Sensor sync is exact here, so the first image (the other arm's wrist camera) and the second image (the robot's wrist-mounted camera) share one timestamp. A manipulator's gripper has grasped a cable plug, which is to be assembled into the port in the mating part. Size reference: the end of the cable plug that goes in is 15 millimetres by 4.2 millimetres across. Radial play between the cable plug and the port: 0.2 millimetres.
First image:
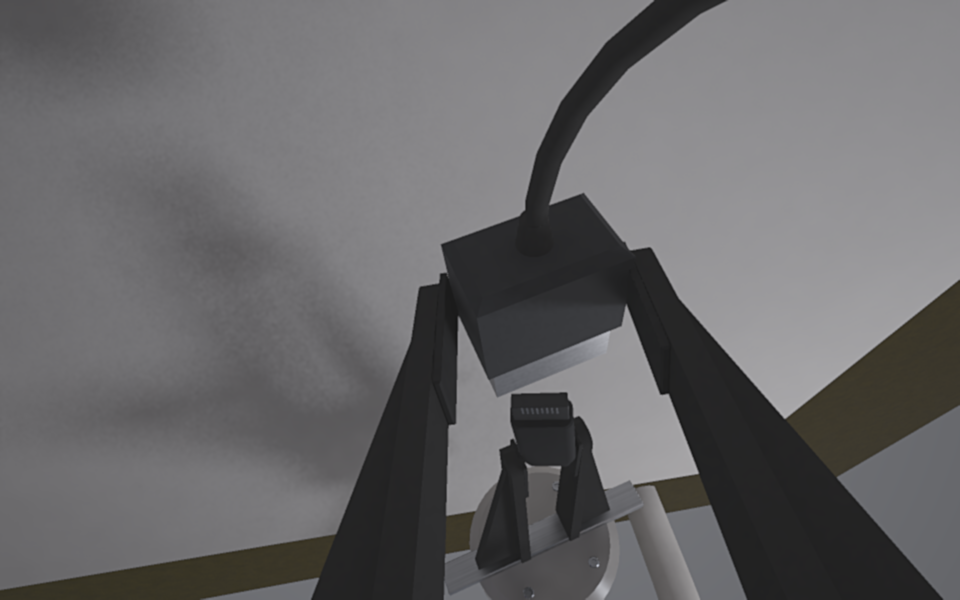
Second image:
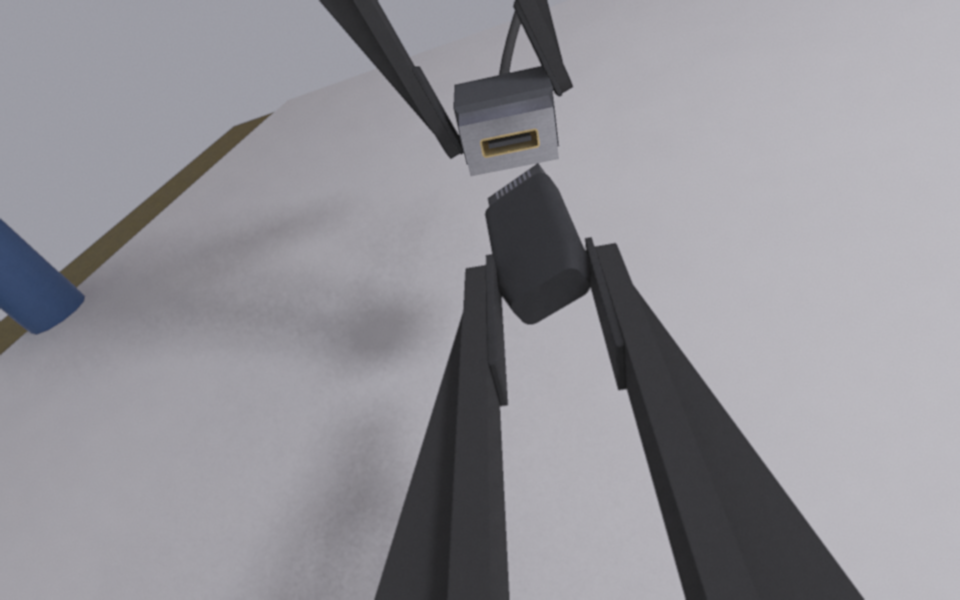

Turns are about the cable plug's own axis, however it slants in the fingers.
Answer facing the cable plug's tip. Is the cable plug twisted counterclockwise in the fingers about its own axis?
No
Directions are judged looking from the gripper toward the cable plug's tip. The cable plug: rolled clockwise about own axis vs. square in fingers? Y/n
No
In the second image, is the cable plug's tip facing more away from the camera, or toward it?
Away
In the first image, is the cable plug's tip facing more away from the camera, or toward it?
Toward
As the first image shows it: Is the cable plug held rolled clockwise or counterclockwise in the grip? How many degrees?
25 degrees clockwise
